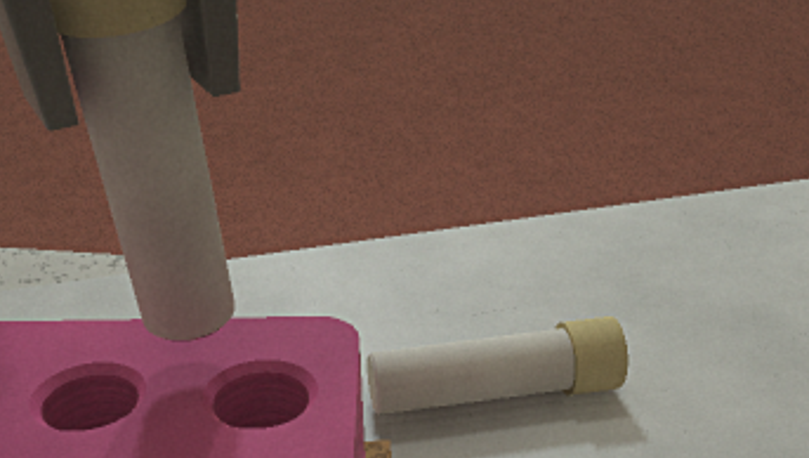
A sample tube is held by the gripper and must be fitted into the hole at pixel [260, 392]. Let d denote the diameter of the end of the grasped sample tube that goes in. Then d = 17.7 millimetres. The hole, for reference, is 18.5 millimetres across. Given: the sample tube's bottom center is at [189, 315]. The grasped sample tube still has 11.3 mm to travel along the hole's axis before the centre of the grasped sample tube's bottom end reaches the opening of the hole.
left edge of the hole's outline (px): [211, 399]
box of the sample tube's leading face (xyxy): [148, 290, 231, 341]
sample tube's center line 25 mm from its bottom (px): [161, 198]

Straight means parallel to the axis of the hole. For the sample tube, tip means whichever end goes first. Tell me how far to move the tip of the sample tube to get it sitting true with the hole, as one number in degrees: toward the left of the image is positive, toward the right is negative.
3°

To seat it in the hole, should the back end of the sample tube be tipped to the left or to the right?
right

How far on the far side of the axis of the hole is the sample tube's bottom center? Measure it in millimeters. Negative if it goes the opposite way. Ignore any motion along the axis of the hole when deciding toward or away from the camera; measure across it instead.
+12.6

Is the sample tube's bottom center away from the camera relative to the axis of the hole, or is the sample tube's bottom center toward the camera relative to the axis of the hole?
away
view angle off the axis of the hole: 54°
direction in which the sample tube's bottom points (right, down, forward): [0.06, 0.71, 0.71]
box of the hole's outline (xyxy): [211, 365, 308, 422]
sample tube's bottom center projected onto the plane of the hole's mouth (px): [198, 364]
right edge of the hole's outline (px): [308, 385]

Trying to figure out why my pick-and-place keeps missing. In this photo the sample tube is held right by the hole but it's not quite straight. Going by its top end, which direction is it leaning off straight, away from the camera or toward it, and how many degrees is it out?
Toward the camera, 5°
